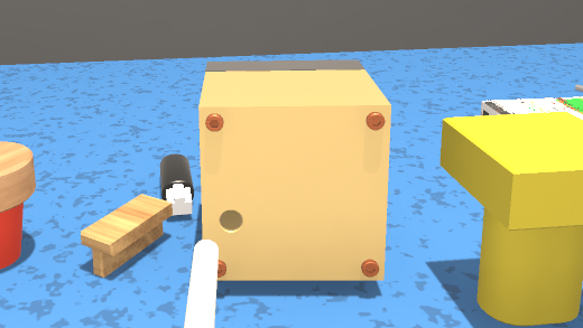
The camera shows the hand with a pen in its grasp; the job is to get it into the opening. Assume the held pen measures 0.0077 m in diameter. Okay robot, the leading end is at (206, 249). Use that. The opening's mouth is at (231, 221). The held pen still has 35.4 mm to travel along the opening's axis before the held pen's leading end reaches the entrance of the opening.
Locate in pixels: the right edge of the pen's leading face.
(215, 249)
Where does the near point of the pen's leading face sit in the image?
(206, 240)
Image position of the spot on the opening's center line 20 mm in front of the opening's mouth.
(230, 250)
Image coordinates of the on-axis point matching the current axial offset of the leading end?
(229, 277)
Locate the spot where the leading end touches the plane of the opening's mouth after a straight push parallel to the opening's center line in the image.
(211, 196)
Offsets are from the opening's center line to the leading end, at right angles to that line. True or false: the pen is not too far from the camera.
True
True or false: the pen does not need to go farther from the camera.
False
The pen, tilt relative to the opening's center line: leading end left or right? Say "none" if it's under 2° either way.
none
